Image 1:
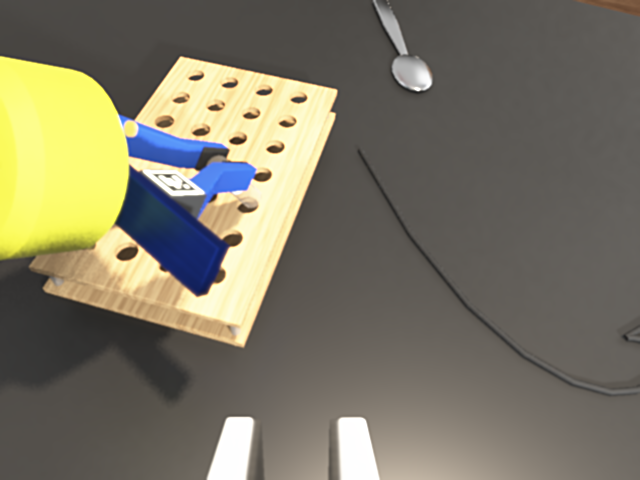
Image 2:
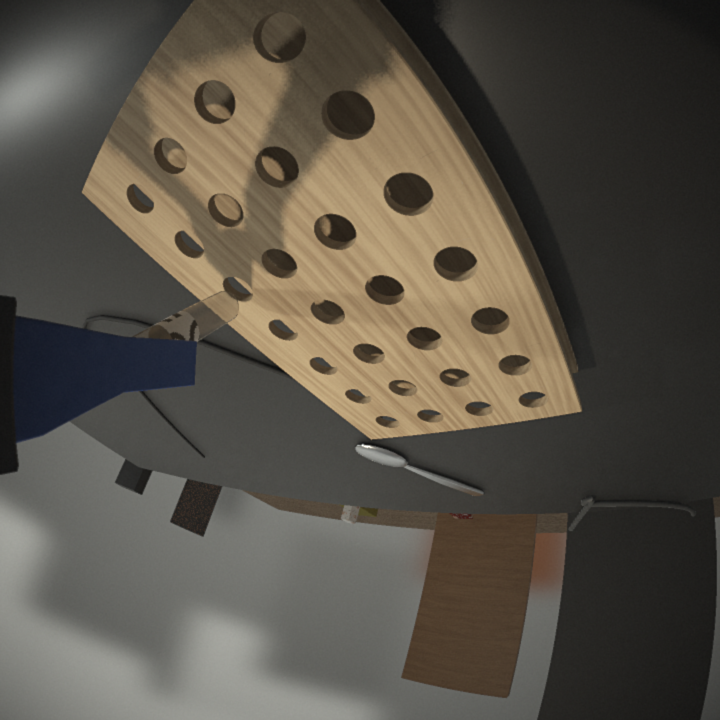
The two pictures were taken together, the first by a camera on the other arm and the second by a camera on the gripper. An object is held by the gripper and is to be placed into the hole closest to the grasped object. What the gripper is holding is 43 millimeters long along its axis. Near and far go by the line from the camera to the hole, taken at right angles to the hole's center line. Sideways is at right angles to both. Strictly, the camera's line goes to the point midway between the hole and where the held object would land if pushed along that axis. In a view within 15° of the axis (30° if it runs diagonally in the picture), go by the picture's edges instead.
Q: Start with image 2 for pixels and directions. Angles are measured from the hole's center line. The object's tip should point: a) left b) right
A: a

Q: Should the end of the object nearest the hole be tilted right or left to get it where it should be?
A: left

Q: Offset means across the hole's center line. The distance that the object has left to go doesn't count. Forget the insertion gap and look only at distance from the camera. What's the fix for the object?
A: Move it toward the camera.

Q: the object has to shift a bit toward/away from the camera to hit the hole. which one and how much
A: toward, 3 mm

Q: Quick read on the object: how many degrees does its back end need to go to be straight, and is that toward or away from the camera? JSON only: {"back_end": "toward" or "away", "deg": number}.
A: {"back_end": "away", "deg": 18.5}

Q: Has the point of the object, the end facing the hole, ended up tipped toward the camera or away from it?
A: Away from it

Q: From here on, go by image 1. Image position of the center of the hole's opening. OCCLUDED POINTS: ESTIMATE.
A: (247, 205)

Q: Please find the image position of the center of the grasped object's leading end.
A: (253, 198)

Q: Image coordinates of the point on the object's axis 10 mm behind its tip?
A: (245, 192)

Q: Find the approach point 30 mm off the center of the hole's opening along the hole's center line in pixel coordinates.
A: (243, 164)

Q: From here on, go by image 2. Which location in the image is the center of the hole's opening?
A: (237, 289)

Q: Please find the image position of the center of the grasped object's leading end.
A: (227, 304)

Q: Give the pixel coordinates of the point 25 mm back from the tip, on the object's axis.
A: (178, 332)

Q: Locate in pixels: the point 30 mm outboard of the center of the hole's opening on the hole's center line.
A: (196, 358)

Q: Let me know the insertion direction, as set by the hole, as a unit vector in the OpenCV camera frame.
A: [0.24, -0.79, 0.56]

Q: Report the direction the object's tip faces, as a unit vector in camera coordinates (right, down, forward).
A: [0.31, -0.43, 0.85]

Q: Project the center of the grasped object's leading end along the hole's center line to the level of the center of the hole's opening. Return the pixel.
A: (234, 294)

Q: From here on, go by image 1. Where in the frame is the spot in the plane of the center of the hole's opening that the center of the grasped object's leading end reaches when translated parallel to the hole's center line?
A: (253, 205)
